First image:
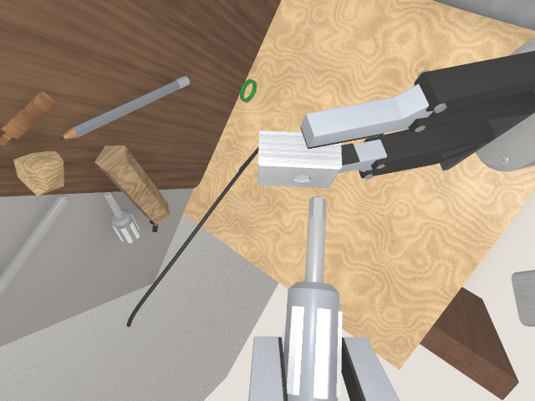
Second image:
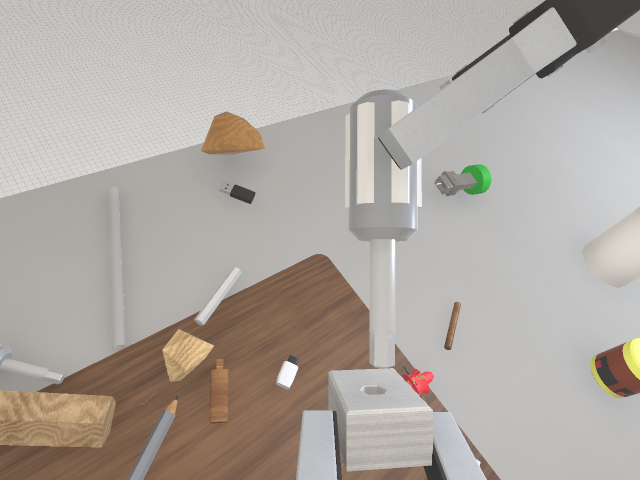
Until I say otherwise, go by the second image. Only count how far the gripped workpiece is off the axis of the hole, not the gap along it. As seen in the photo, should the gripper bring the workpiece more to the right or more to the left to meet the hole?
It should bring it more to the left.
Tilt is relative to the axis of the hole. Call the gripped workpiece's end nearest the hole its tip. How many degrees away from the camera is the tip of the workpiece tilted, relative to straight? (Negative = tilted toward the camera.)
-4.2°
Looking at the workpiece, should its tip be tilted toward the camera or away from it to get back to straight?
away
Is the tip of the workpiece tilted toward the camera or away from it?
toward
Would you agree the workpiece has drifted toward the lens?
Yes
